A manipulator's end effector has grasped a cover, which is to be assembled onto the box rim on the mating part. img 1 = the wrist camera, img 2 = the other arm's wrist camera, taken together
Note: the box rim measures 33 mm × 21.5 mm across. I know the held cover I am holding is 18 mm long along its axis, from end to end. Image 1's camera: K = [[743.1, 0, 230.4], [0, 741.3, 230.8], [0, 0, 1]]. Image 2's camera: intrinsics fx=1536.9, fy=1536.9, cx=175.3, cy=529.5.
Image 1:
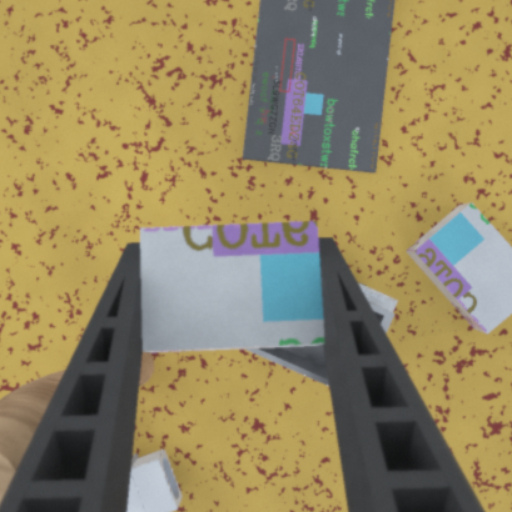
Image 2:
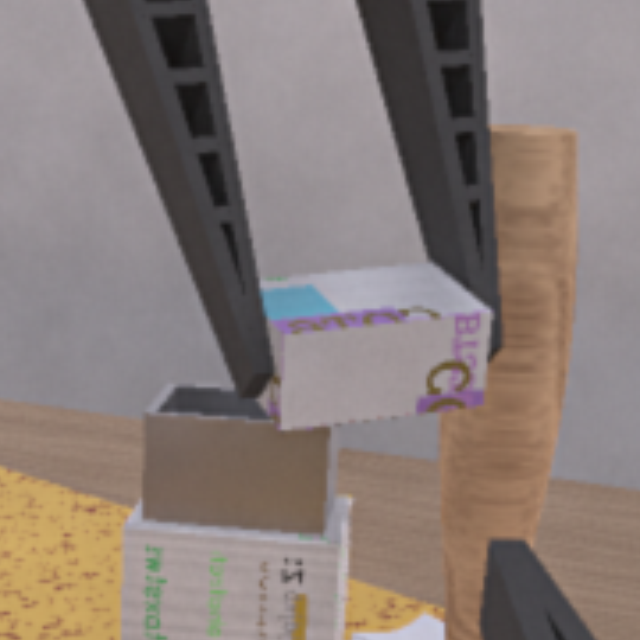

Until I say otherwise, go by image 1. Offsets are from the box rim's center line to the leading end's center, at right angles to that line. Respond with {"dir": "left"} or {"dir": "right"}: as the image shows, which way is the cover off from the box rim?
{"dir": "left"}
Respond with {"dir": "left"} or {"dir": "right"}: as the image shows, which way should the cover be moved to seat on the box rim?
{"dir": "right"}
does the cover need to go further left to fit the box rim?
no
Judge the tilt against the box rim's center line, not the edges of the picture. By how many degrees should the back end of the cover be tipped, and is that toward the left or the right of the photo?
4°, toward the left.
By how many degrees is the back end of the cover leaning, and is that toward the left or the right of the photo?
4°, toward the right.
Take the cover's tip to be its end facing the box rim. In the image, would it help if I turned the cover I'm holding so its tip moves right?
Yes
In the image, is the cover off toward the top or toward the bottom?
Top
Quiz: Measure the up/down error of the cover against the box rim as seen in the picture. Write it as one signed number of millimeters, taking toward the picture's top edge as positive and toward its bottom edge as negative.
+8.2 mm
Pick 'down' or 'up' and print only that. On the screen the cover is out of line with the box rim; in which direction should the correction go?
down
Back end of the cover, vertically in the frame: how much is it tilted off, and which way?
9°, up
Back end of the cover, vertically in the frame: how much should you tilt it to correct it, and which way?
9°, down
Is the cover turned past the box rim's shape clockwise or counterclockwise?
counterclockwise
